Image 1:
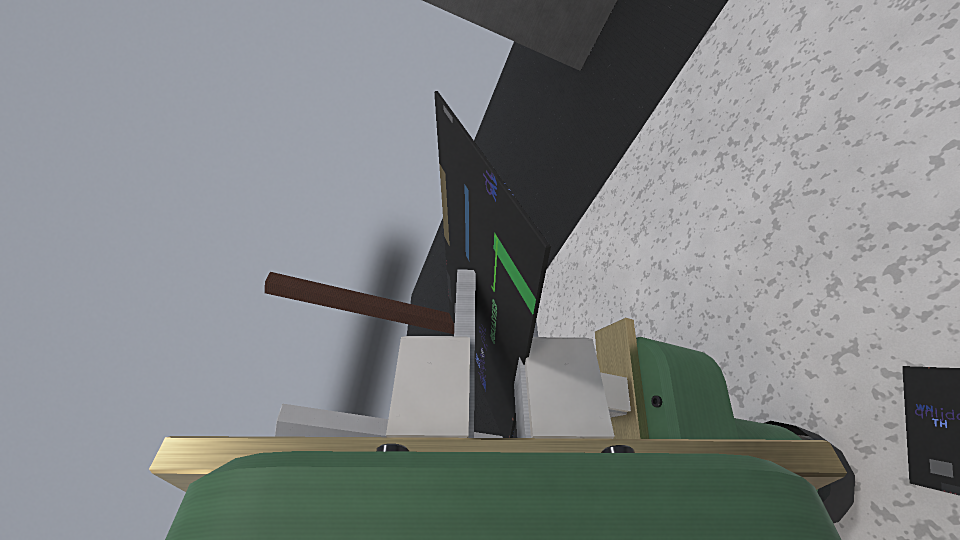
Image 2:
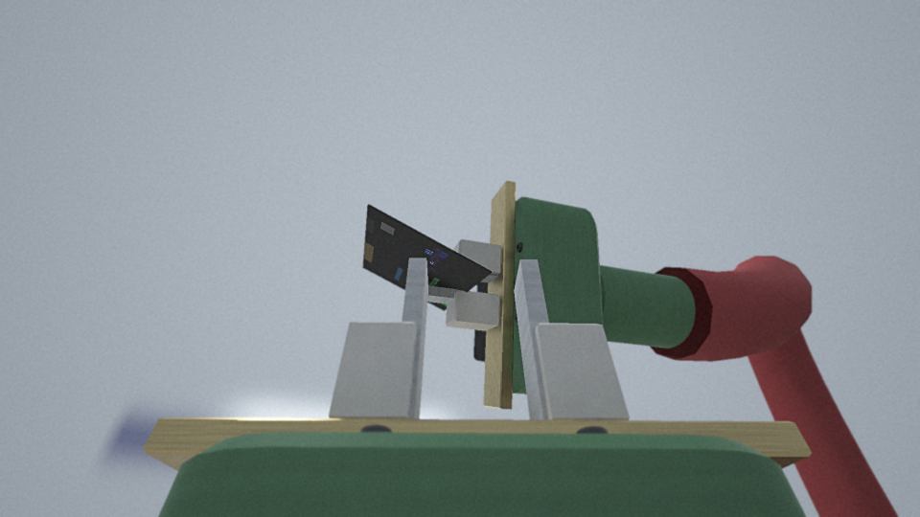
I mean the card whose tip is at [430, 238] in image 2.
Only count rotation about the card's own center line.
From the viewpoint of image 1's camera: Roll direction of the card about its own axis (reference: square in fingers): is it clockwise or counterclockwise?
counterclockwise

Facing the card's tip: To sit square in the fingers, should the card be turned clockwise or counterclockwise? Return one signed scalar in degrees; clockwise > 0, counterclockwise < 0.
-21.7

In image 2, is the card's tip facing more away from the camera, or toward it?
toward

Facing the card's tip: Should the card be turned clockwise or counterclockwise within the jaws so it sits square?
counterclockwise

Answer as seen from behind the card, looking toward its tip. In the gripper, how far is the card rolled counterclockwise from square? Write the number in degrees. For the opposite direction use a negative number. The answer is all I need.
+21.7
